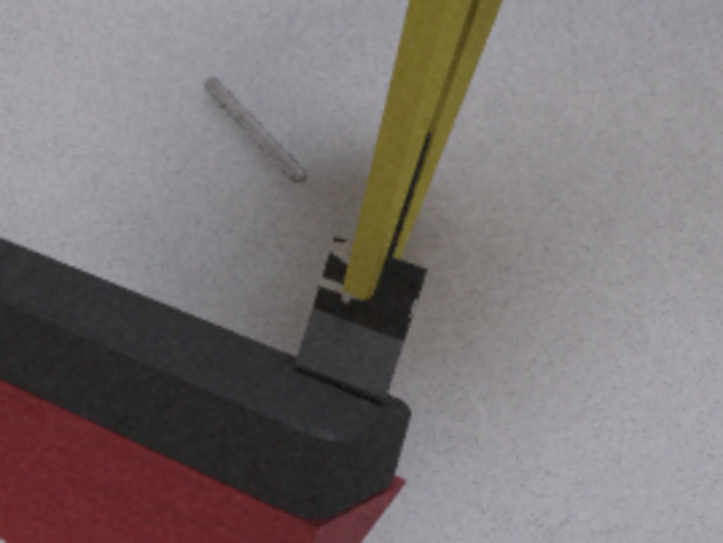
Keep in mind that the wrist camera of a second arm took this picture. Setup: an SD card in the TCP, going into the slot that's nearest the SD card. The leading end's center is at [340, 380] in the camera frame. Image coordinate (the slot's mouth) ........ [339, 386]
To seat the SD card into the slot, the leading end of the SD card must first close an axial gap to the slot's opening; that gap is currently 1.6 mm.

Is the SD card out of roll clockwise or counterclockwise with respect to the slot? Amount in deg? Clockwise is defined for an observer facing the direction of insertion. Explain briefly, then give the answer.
Across its leading end, its midline runs from [296, 363] to [384, 398]
Matched to the slot, that would run from [298, 363] to [383, 398]
So it's rolled about 4° counterclockwise
=> counterclockwise, 4°

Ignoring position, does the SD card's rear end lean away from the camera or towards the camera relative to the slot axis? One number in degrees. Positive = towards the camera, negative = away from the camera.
-6
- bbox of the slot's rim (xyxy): [292, 368, 387, 406]
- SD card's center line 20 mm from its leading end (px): [365, 301]
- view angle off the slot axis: 73°
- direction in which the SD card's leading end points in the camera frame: [-0.31, 0.94, 0.15]
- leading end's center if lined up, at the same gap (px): [341, 380]
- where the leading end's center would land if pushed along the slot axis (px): [338, 387]
